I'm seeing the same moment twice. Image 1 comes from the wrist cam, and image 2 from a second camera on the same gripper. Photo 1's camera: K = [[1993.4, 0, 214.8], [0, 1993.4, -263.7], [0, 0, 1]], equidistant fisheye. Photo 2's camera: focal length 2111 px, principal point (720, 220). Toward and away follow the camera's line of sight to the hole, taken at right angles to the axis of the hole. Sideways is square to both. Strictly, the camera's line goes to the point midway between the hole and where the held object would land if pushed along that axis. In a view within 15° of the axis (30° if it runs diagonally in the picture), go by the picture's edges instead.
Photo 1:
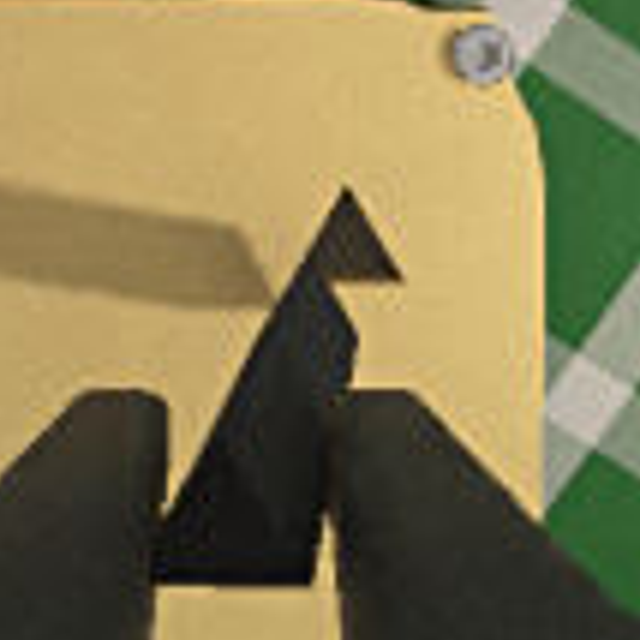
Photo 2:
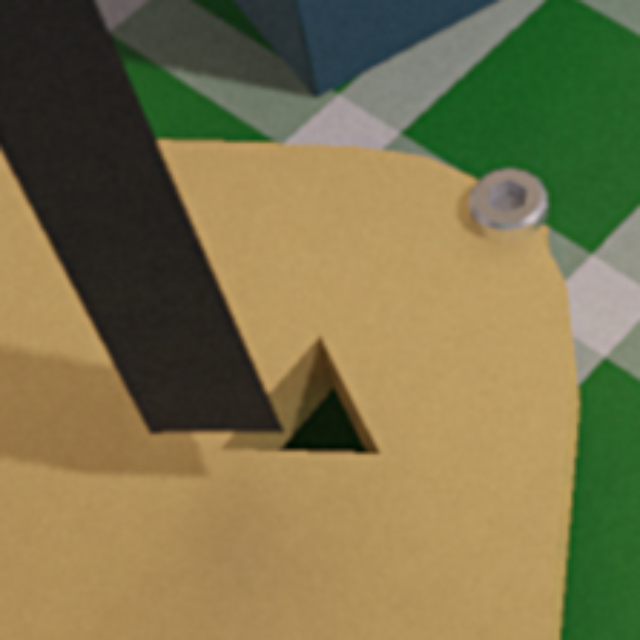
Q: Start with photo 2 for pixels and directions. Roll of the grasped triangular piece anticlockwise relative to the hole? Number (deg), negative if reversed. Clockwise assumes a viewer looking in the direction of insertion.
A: 0
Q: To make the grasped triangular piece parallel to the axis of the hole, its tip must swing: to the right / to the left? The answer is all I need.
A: Left
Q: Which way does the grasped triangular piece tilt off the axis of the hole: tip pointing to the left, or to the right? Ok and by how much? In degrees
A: 3° right
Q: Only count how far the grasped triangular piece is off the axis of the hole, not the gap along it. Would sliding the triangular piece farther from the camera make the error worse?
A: No
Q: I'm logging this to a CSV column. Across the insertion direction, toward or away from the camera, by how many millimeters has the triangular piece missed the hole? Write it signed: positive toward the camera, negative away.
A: 2
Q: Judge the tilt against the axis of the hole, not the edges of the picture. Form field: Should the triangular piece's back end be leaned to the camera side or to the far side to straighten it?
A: The back end should be leaned 4° to the camera side.
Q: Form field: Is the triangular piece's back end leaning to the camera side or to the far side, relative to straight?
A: The back end leans 4° to the far side.
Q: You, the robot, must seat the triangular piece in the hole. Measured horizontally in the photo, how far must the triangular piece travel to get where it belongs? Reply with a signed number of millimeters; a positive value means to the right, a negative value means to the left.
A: +5 mm
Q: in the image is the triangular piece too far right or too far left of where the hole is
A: too far left
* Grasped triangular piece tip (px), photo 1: (308, 306)
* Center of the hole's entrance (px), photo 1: (347, 251)
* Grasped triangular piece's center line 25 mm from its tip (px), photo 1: (290, 356)
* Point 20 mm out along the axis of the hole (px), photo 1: (359, 292)
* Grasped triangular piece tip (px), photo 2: (224, 399)
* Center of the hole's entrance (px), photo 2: (307, 411)
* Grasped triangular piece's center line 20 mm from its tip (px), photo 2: (130, 198)
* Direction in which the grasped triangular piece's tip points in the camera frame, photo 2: [0.08, 0.63, 0.77]
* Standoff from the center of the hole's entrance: 7 mm
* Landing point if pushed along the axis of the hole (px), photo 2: (244, 456)
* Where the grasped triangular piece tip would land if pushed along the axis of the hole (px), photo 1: (306, 291)
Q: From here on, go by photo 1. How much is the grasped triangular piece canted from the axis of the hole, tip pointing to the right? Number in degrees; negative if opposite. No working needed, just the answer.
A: 5
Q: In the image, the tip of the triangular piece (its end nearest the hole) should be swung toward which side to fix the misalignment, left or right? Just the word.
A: left
